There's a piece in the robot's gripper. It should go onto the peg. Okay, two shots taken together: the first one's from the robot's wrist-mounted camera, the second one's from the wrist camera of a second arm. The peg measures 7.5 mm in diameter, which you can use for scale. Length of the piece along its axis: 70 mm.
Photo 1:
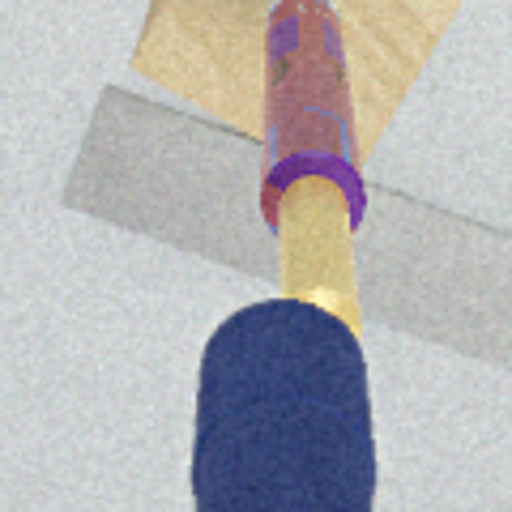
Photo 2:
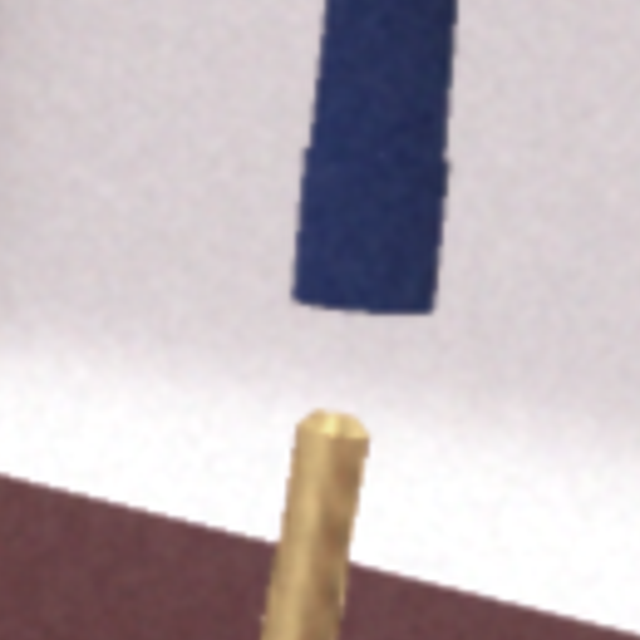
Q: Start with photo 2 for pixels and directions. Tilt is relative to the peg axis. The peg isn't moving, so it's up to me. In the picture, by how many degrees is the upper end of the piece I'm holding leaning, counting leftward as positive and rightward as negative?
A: 4°
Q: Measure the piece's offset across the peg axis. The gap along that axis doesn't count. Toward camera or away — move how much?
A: 3.7 mm toward the camera.
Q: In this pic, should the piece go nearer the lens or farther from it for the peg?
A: Nearer
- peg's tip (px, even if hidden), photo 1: [321, 335]
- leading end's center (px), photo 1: [282, 372]
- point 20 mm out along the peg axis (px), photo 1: [328, 450]
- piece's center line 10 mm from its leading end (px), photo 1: [283, 442]
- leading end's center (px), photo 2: [362, 307]
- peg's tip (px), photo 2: [336, 413]
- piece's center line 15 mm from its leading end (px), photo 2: [377, 149]
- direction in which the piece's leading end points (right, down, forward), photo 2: [-0.09, 0.96, 0.25]
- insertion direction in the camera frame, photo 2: [-0.16, 0.96, 0.24]
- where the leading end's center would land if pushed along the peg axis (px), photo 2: [345, 410]
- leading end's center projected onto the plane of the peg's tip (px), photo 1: [282, 318]
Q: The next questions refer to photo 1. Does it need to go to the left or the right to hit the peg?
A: right
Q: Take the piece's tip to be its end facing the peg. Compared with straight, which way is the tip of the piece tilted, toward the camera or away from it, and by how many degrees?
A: Toward the camera, 4°
